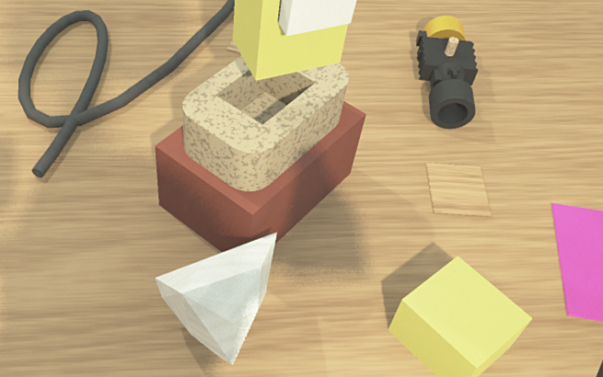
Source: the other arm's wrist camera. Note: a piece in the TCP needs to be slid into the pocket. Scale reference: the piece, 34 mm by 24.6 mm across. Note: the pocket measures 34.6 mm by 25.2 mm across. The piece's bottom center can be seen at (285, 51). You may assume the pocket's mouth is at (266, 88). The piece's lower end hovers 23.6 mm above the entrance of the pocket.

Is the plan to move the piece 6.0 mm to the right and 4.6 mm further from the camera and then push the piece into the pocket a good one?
No. That move goes the wrong way. Twist the piece 29 degrees anticlockwise, as seen from its upper end. Shift the piece 6.0 mm to the left and 4.6 mm further from the camera. Then push it straight in.
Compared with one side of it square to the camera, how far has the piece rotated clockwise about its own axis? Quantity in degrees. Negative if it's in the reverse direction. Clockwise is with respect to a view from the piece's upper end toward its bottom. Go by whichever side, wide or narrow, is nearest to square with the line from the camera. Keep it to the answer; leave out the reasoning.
-27
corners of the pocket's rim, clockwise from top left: (215, 94), (269, 55), (315, 82), (262, 125)
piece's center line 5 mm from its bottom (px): (287, 40)
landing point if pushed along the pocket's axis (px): (279, 97)
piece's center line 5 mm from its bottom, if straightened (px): (287, 40)
